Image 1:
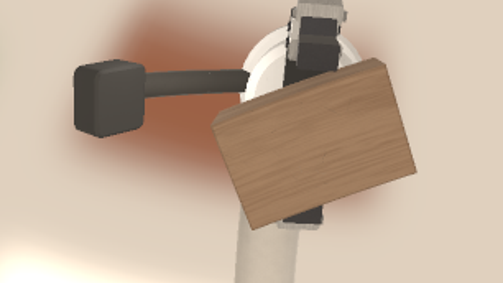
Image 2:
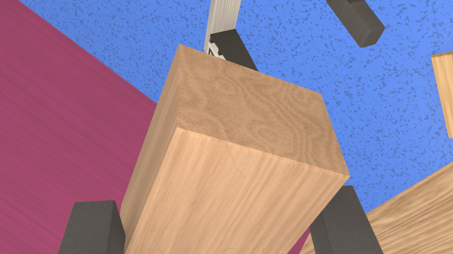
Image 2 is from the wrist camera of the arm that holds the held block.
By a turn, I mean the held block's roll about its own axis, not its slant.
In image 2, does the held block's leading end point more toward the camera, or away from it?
Away
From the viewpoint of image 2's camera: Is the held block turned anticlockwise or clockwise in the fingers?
Clockwise
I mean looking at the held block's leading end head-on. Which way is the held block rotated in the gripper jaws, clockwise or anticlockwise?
Anticlockwise
